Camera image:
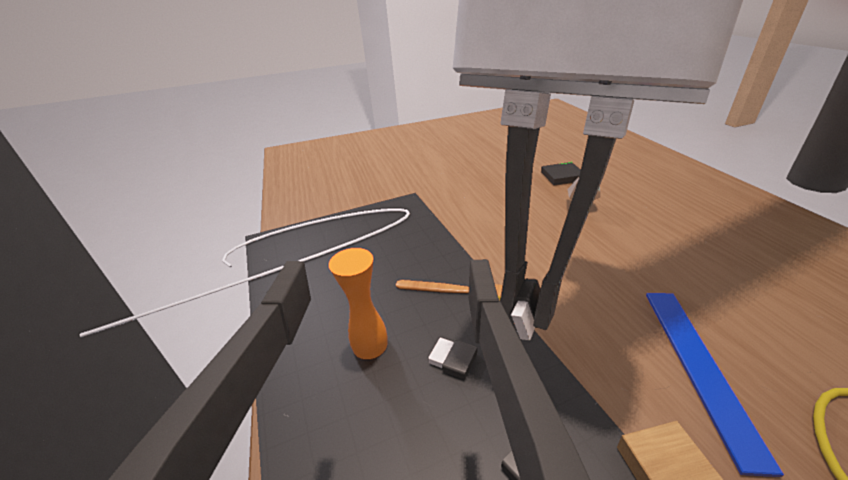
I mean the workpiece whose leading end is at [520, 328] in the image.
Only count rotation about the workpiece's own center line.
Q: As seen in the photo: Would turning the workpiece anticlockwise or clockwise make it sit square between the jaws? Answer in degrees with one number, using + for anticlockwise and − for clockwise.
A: -18
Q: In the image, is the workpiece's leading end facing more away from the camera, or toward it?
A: Toward
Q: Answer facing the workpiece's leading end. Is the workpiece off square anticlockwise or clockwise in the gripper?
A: Anticlockwise
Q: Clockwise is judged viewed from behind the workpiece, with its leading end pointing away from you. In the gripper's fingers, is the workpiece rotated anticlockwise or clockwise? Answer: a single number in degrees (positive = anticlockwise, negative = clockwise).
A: -18
